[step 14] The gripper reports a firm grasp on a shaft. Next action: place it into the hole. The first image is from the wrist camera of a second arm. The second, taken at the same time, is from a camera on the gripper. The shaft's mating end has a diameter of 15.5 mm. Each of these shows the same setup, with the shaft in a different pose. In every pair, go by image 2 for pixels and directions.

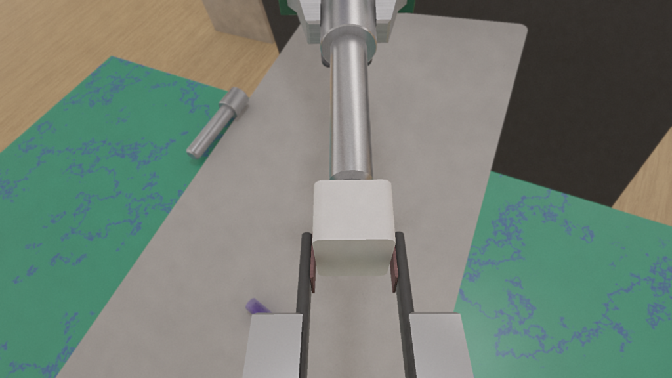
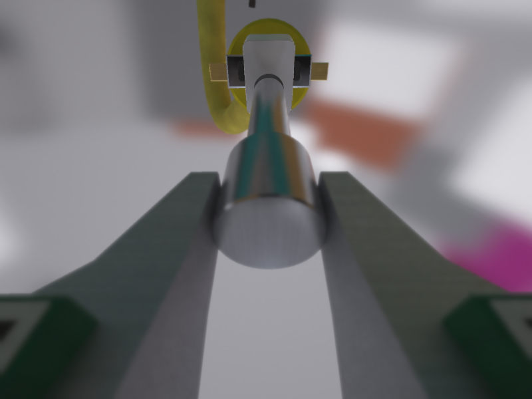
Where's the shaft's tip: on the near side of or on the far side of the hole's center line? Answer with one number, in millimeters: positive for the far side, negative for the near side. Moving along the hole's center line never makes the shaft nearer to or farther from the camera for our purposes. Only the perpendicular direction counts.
0.0
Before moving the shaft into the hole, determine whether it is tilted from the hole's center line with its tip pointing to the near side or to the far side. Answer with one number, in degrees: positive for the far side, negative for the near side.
0
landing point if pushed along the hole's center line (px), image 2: [268, 90]

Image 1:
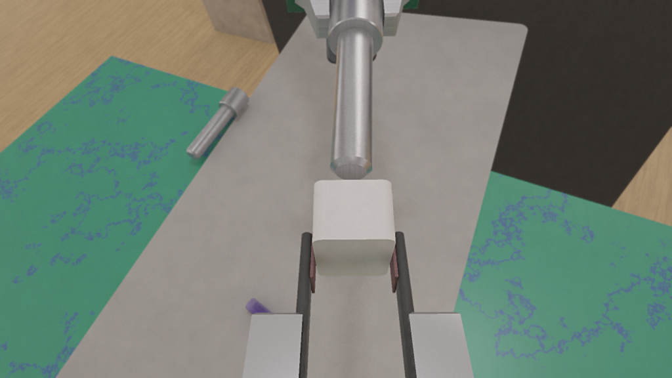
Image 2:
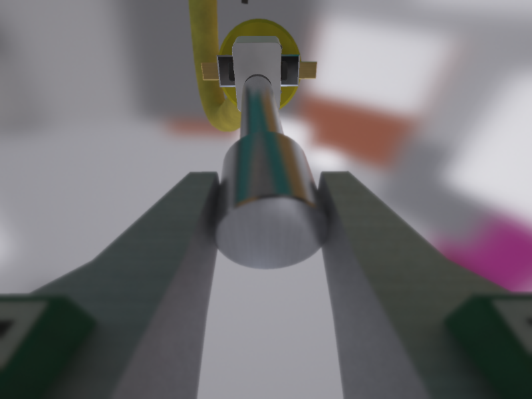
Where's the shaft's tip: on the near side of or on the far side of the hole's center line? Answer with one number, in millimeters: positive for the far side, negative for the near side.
-2.7
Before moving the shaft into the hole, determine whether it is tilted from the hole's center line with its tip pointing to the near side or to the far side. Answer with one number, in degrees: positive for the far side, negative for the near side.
0
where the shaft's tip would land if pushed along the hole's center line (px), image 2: [257, 84]
